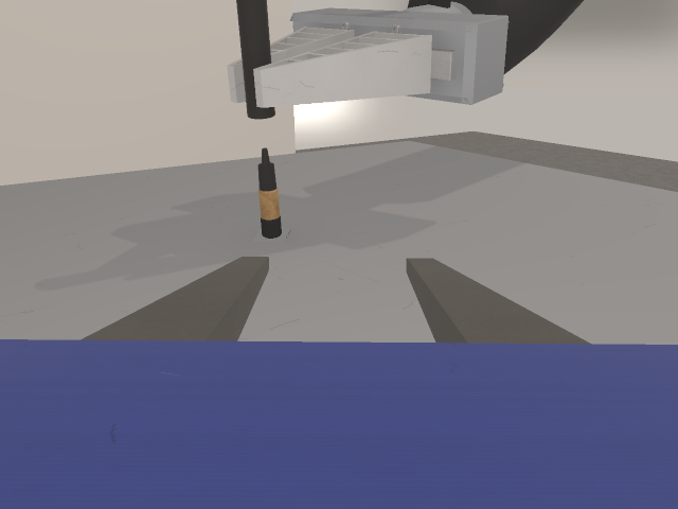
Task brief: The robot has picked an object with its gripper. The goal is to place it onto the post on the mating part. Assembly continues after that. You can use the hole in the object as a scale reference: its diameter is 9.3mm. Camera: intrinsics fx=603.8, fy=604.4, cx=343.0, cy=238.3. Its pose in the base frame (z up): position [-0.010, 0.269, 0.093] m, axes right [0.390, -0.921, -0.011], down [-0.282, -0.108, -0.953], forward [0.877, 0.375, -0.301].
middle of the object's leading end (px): (261, 115)
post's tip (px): (264, 148)
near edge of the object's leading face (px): (261, 119)
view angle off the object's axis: 76 deg
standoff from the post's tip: 18.1 mm
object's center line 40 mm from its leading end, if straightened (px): (253, 24)
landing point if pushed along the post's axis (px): (264, 153)
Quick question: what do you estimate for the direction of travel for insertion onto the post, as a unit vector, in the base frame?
[0.13, 0.04, -0.99]
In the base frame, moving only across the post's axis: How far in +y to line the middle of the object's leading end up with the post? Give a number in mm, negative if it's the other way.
4.0
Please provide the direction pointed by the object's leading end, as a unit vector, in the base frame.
[0.13, 0.04, -0.99]
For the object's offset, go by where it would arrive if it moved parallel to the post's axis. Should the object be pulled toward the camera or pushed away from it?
pushed
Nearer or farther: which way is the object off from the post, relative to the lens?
Nearer
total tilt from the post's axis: 0 deg
